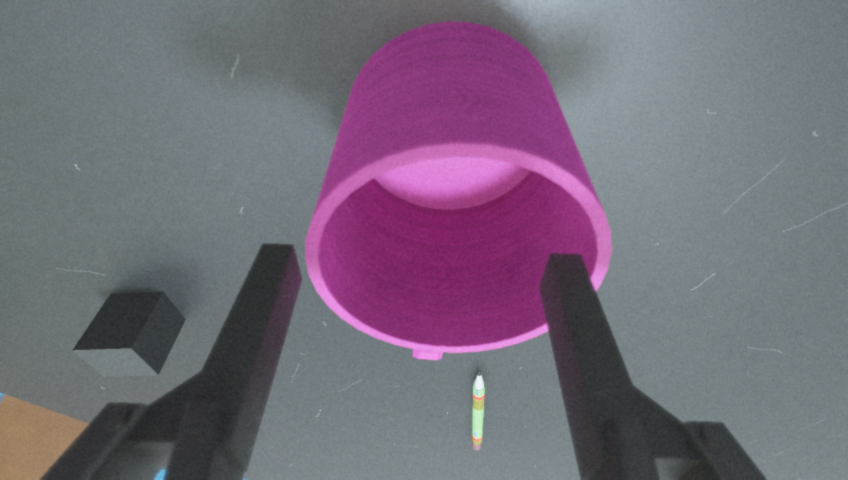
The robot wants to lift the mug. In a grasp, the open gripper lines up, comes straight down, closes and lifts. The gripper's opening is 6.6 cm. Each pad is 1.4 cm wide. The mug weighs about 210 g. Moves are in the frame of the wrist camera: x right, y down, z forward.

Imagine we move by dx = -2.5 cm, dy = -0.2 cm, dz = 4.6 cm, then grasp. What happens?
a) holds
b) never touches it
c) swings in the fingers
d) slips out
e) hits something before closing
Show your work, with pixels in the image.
Open fingertips: [265, 250] and [442, 256]
Their height above the table: 4.7 cm
Way in: clear.
The fingers overlap it by 3.0 cm from their tips.
Width at the pads: 1.3 cm
Once gripped, the pads press on it head-on.
Weight: about 210 g
Center of mass: [449, 189], 3.6 cm horizontally from the middle of where it's gripped
The pads can hold that.
Answer: a

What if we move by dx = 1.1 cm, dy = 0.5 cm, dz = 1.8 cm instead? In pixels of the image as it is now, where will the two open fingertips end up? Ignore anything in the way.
[349, 277] and [562, 284]

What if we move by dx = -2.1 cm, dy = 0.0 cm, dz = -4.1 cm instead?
[109, 275] and [487, 288]

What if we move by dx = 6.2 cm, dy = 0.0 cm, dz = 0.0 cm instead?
[528, 263] and [773, 271]

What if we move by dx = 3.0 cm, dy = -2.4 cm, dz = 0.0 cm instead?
[410, 172] and [655, 180]

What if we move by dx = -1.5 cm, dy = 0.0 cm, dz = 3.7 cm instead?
[286, 257] and [473, 263]

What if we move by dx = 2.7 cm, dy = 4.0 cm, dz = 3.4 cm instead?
[404, 373] and [595, 379]
